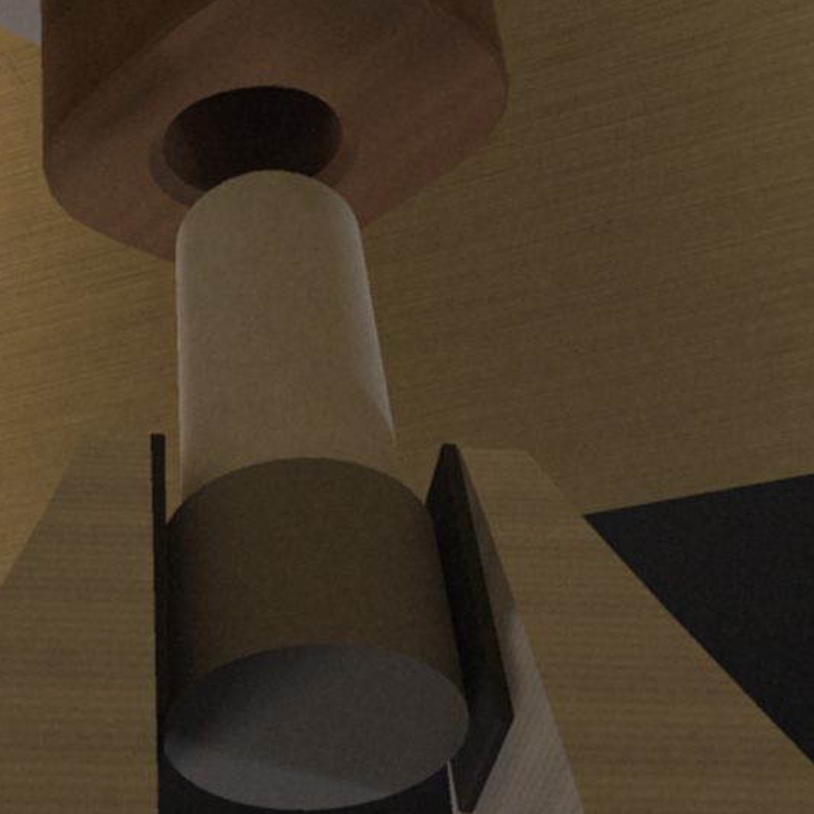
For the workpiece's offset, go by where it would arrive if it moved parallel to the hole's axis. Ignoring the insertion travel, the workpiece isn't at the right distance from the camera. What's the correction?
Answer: Move it farther from the camera.

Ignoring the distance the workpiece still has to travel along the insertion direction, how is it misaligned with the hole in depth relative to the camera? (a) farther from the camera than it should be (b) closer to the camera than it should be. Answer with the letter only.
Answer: b

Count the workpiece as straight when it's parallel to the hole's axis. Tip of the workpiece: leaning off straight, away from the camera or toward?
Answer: Away
